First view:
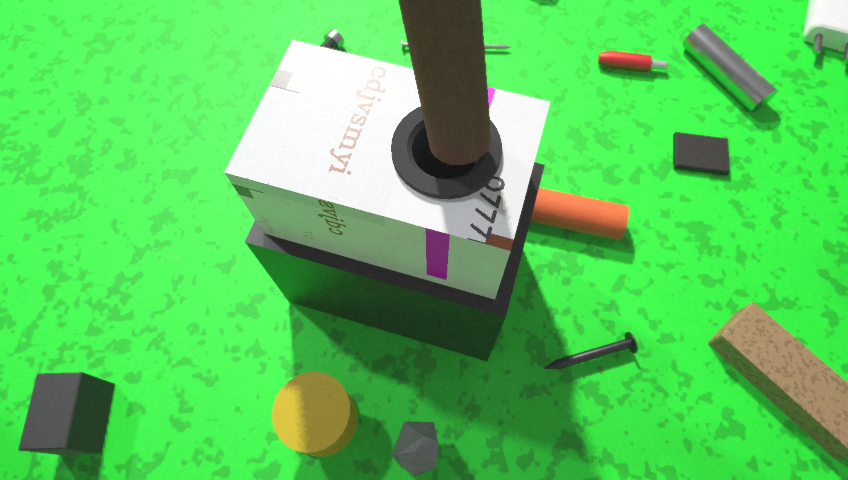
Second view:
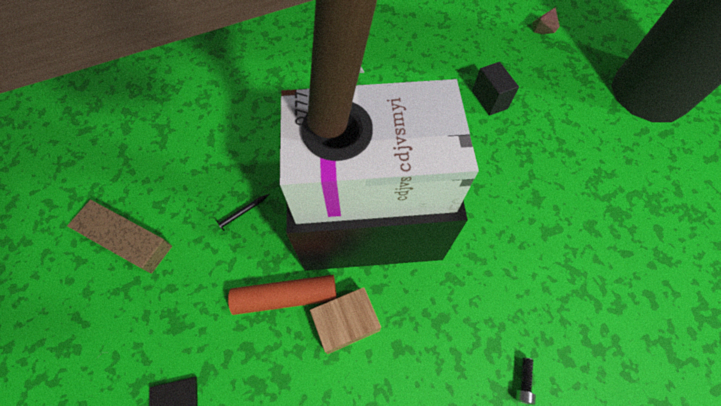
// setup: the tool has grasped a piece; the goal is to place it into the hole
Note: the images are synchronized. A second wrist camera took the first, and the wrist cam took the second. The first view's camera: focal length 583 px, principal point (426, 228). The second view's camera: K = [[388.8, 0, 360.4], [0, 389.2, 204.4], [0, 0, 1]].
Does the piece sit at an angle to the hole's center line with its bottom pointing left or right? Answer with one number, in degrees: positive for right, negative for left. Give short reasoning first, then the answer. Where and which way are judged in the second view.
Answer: Bottom at (327, 120)
50 mm back along its center line: (338, 48)
If it were straight, that would be at (316, 40)
The difference has a component of 20.8 px right
At about 2.58 px/mm, that's 20.8 / 2.58 = 8.1 mm
Its upper end leans asin(8.1 / 50) = 9° that way, so its bottom points left
Answer: -9
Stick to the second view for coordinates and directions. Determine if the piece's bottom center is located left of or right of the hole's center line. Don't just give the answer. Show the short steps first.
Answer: Bottom at (327, 120), hole at (337, 127)
Gap along the axis ≈ 6.1 mm
Pushed straight in, it lands at (328, 127)
Its miss has a component of 8.7 px left
Scale that way ≈ 1.93 px/mm
Offset = 8.7 / 1.93 = 4.5 mm
Answer: Left
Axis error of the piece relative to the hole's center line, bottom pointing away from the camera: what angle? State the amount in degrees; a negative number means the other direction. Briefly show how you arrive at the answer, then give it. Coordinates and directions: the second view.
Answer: If it were straight, the piece would be seen about 38° from end-on
It's seen about 34° from end-on
Its upper end leans 38 - 34 = 4° toward the camera, so its bottom points away from the camera
Answer: +4
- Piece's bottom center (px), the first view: (460, 140)
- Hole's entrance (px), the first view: (446, 146)
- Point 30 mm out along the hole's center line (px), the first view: (449, 89)
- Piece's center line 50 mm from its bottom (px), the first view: (441, 12)
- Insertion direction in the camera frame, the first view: [0.01, 0.42, 0.91]
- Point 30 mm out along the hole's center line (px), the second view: (333, 87)
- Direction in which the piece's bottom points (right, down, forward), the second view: [-0.17, 0.36, 0.92]
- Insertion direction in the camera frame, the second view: [0.00, 0.43, 0.90]
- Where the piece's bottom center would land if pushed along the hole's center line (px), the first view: (459, 150)
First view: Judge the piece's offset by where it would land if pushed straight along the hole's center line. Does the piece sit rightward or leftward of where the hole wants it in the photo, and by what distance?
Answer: Rightward, 4.3 mm
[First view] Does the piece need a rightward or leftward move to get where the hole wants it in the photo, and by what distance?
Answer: Leftward, 4.3 mm
